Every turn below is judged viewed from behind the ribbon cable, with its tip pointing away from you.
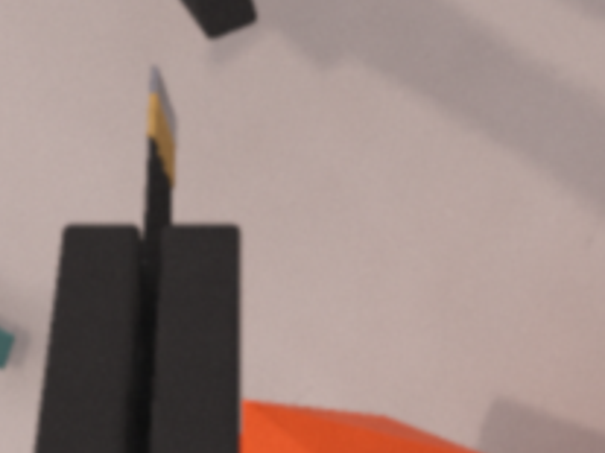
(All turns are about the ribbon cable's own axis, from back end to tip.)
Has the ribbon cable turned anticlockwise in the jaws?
Yes

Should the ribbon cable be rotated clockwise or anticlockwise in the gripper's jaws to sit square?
Clockwise
